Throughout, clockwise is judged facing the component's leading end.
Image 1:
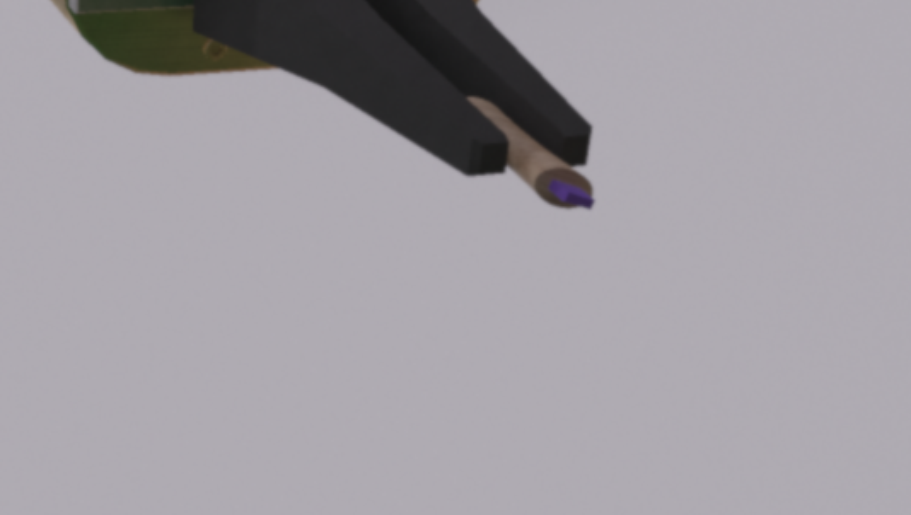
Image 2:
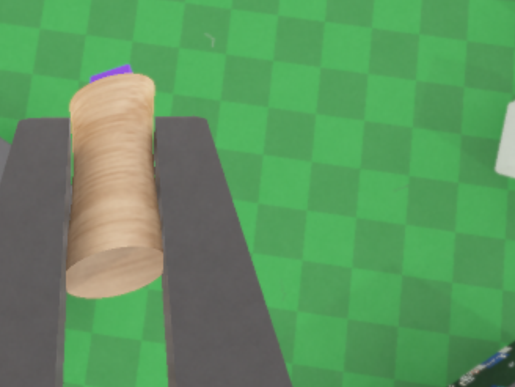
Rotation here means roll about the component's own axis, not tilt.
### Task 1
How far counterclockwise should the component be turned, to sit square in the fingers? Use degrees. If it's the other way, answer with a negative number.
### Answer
21

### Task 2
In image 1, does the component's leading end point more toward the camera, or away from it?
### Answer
Toward
